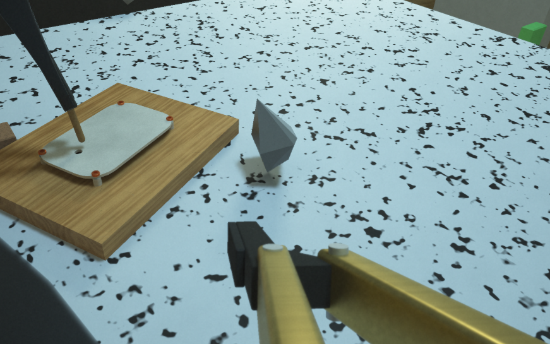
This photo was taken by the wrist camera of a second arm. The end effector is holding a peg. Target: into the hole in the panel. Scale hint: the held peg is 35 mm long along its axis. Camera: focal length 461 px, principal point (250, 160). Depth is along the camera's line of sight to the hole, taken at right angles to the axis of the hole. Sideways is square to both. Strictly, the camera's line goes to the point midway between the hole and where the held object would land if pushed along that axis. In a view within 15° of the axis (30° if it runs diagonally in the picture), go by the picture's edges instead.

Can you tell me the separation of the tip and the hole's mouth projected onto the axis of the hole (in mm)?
4.5

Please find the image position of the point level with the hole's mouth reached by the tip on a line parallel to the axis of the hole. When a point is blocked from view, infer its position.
(84, 147)

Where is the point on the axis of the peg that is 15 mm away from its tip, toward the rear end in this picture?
(75, 122)

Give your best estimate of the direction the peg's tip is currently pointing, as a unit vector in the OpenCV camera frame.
[0.09, 0.79, 0.60]

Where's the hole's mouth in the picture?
(78, 151)

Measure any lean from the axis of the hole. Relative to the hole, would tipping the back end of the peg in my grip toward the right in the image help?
Yes

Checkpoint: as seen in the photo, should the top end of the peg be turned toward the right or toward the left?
right

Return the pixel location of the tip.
(82, 141)

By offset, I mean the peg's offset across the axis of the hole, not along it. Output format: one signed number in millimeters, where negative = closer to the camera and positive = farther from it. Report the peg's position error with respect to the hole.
3.4

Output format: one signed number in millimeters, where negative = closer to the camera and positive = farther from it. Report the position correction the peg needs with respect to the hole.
-3.4

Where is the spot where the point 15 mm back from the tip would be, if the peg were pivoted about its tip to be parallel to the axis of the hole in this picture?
(78, 122)
